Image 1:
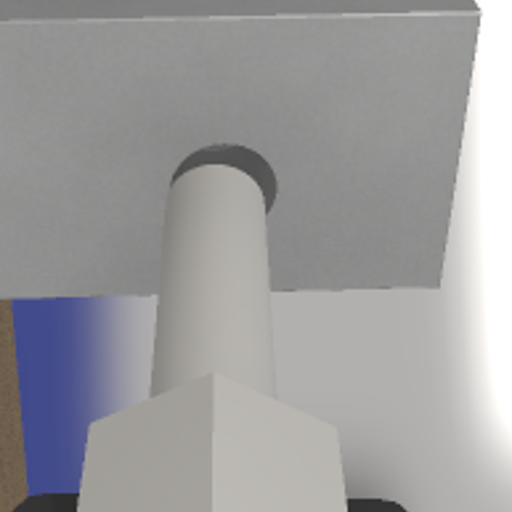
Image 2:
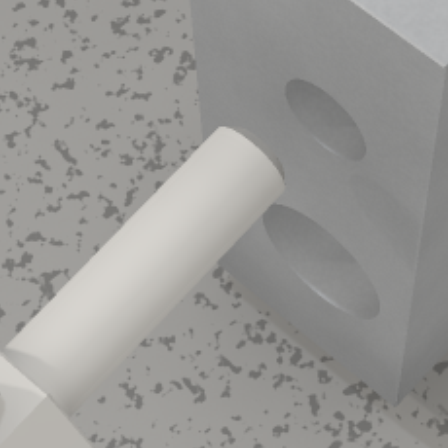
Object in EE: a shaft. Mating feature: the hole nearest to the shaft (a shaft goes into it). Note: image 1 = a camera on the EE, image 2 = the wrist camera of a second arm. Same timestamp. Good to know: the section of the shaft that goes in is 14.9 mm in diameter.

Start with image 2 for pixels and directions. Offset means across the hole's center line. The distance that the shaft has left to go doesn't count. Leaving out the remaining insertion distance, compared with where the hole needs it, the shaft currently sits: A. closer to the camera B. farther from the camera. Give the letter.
B
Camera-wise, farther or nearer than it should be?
Farther
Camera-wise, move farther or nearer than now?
Nearer
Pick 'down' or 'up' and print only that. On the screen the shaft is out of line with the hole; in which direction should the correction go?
down
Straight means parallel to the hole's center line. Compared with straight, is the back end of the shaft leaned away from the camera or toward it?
Away from the camera
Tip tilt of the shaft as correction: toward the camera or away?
As correction, the tip should be tilted 3° away from the camera.
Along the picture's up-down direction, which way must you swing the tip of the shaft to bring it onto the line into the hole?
Downward
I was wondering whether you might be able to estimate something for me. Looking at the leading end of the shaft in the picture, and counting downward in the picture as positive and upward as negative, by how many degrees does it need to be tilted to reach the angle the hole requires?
+2°
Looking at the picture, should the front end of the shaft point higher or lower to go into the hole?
lower
